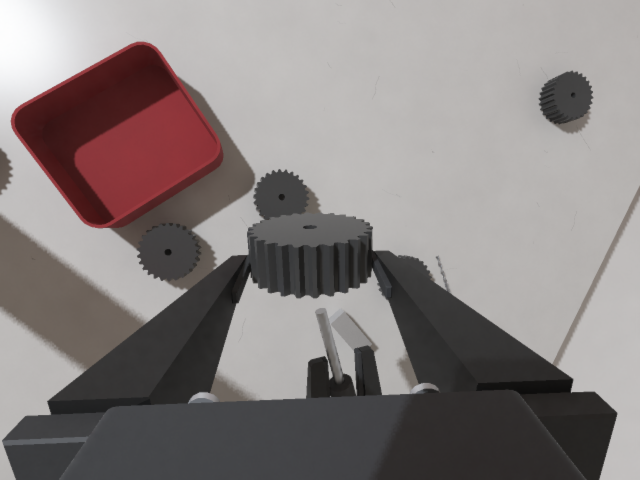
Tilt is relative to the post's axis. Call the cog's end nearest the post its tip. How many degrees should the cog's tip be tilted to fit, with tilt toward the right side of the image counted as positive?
12°

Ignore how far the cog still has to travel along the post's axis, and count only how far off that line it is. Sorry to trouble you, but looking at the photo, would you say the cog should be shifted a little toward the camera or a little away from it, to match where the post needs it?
away

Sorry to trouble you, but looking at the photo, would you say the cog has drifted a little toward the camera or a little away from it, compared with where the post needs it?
toward

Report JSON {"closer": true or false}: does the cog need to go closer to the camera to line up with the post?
{"closer": false}
